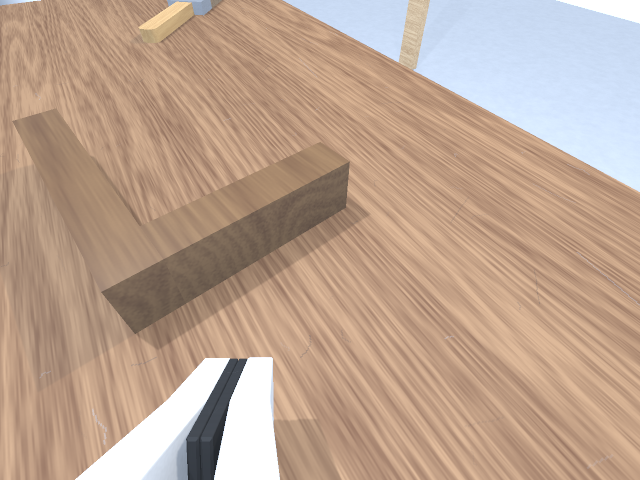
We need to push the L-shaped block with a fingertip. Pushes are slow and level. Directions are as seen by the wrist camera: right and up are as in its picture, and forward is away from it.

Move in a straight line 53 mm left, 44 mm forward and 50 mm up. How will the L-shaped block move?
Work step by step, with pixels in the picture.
The push goes from (239, 390) to (135, 224).
In the picture, it goes mostly up.
The center of mass is at (154, 206). Projected to the push's height, it's at (147, 191).
The push's line passes left of the center of mass.
Pushing up, left of the center of mass, turns it clockwise.
Answer: It slides, and turns clockwise by about 15° (seen from above).

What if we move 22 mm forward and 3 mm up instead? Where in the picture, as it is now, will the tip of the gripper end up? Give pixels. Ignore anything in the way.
(254, 353)

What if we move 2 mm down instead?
(239, 396)

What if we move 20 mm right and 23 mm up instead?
(310, 310)

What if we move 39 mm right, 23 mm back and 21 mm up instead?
(390, 340)
